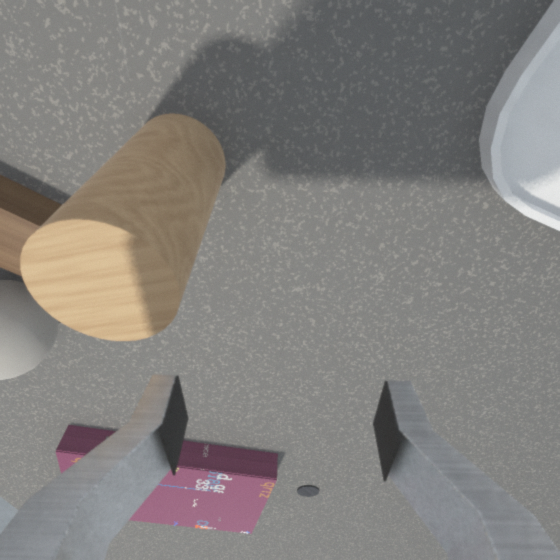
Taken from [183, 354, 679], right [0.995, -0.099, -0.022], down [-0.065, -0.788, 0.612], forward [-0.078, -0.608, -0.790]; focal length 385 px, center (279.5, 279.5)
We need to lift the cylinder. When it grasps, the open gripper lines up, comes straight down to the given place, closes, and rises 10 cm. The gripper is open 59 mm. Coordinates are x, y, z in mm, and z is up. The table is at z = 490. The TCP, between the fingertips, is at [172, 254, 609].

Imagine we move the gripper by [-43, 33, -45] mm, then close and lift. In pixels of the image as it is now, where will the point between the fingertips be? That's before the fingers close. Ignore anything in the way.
[152, 240]

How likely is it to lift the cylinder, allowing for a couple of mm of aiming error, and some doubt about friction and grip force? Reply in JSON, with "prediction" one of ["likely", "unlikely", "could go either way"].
{"prediction": "could go either way"}

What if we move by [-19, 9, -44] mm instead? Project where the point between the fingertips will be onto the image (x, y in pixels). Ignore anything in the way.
[230, 289]

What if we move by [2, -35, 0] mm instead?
[297, 458]

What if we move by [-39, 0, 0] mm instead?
[157, 405]

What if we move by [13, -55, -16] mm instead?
[324, 444]

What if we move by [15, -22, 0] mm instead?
[331, 437]

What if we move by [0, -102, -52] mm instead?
[300, 428]

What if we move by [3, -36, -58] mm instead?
[297, 341]

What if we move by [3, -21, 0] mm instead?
[296, 437]
